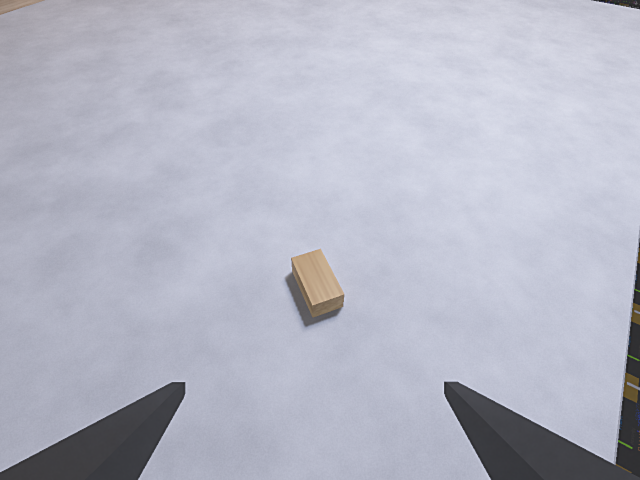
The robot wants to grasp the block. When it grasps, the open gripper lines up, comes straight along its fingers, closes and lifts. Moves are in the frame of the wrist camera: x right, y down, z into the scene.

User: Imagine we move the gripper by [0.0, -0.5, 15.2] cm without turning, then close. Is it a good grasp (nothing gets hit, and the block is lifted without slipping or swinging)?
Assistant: Yes

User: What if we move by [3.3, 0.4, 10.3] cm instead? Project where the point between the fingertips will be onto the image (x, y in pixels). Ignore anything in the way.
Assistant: [374, 325]

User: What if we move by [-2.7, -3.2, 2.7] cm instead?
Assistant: [244, 276]

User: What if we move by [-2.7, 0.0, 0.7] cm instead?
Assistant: [232, 378]

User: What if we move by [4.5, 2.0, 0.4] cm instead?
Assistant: [455, 445]

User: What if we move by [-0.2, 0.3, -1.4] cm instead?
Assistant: [306, 417]
